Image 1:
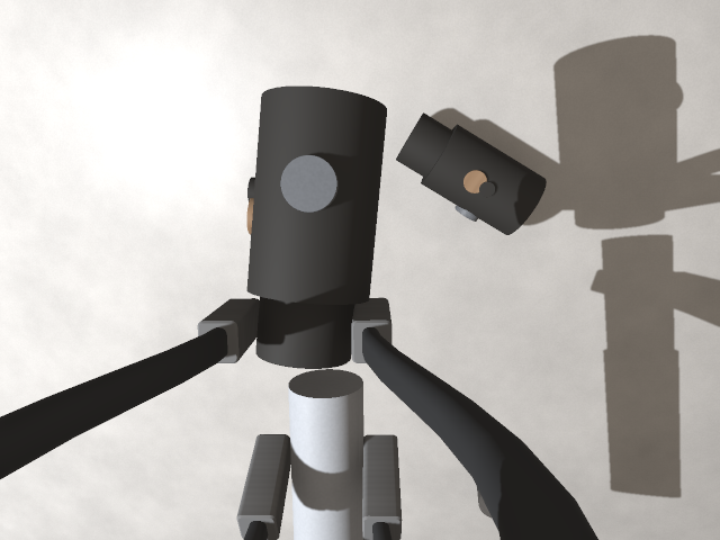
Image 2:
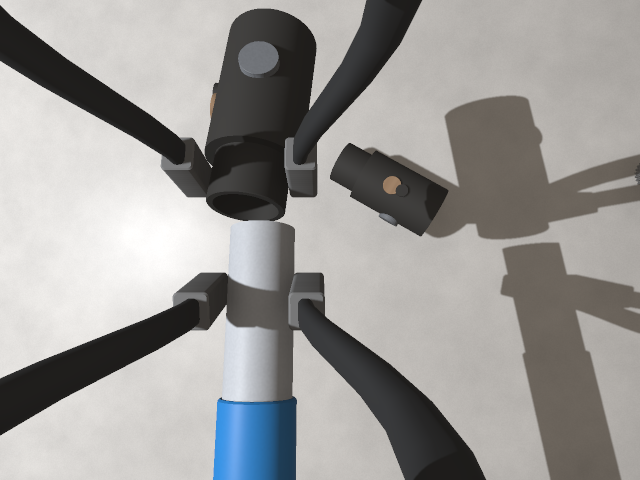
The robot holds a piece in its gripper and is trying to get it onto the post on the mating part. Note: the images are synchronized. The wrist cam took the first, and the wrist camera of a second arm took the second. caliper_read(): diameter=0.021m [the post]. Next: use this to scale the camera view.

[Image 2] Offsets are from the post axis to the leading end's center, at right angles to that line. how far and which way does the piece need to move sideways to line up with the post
6.0 mm right

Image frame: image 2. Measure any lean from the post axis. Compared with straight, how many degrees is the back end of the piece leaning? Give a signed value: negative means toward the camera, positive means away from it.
+4°

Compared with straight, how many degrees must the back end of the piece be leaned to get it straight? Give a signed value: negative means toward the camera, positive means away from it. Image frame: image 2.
-4°

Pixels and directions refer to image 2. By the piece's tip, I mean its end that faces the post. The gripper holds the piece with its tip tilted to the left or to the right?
The tip is tilted to the left.

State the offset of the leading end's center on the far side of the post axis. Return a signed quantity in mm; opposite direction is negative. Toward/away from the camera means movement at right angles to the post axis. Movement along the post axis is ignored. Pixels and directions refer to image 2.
2.1
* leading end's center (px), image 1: [303, 355]
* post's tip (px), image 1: [325, 382]
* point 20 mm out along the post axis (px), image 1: [324, 313]
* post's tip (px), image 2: [263, 229]
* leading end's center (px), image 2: [245, 208]
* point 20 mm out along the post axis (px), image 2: [264, 172]
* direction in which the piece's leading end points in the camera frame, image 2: [-0.10, 0.94, -0.32]
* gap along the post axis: 7.7 mm
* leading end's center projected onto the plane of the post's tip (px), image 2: [244, 230]
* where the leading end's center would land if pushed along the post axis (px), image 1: [304, 381]

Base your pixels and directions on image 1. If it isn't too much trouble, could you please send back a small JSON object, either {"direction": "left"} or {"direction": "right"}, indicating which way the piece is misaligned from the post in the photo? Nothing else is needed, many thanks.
{"direction": "left"}

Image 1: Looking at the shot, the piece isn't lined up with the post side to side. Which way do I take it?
Right

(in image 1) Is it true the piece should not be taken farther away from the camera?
Yes
